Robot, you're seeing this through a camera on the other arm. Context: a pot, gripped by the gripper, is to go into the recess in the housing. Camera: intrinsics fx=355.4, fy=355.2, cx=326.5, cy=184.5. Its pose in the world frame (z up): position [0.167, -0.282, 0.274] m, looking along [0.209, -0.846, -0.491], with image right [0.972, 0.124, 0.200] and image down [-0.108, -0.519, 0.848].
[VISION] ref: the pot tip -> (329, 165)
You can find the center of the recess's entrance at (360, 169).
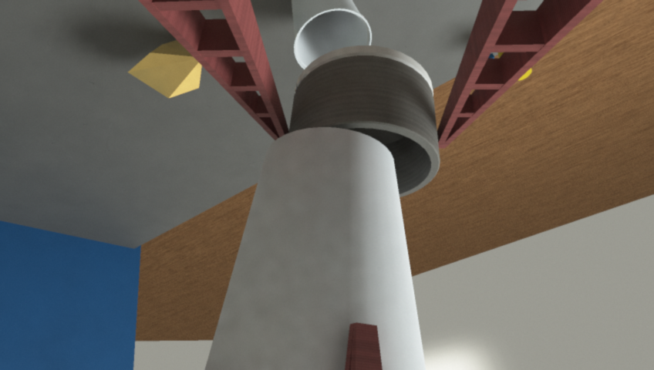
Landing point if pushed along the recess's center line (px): (329, 159)
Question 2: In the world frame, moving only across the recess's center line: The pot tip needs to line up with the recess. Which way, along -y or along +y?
-y
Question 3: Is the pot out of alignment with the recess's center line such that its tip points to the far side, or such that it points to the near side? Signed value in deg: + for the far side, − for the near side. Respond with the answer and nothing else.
-1
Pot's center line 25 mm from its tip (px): (324, 237)
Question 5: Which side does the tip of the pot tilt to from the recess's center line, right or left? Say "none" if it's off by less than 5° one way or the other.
none
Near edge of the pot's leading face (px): (328, 127)
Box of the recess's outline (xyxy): [293, 128, 431, 199]
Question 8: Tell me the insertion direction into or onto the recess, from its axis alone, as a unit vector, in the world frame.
[0.26, 0.07, -0.96]
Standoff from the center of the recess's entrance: 2.4 mm
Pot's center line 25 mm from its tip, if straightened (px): (324, 237)
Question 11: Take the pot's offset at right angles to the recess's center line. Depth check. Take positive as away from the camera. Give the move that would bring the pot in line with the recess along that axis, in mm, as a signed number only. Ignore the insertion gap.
+5.7
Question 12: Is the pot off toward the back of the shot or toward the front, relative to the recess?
Toward the front
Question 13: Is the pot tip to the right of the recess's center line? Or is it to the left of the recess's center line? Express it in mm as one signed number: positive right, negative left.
-10.6
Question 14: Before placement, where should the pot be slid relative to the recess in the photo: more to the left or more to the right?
It should be slid more to the right.
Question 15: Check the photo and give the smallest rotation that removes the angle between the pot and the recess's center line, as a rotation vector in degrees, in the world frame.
[0, -1, 0]
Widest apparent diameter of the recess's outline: 138 px
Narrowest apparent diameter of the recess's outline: 71 px
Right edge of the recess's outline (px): (429, 172)
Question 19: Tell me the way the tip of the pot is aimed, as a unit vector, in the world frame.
[0.25, 0.08, -0.97]
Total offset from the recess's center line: 12.0 mm
